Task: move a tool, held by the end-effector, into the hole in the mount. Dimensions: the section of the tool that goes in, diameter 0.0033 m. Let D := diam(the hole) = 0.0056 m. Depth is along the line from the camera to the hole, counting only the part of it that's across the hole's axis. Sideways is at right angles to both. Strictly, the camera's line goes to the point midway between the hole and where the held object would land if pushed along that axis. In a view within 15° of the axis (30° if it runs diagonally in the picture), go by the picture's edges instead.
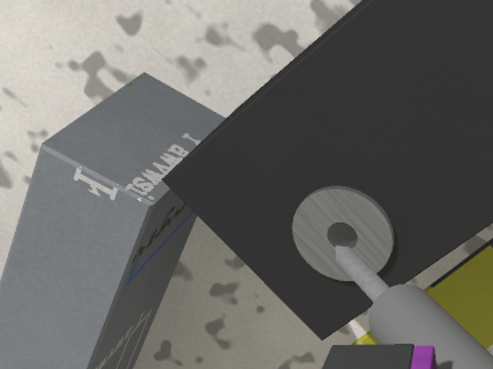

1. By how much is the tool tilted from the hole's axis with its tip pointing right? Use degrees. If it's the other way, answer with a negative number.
-22

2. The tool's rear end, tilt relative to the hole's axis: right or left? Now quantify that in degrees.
22 degrees right

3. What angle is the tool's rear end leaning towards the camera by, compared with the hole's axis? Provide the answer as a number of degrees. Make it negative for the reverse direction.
+23

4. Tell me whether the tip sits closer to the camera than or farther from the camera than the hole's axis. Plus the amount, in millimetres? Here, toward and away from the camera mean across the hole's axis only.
3.6 mm closer

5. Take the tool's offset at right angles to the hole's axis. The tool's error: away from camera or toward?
Toward the camera.

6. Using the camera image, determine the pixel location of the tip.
(336, 247)

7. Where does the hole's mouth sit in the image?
(342, 236)

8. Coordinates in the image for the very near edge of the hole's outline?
(349, 224)

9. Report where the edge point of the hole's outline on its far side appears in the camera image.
(335, 247)

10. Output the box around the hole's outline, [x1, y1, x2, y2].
[327, 222, 357, 250]

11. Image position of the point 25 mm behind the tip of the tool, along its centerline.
(384, 297)

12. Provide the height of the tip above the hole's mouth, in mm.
10.3

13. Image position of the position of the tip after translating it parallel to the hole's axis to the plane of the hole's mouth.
(351, 221)
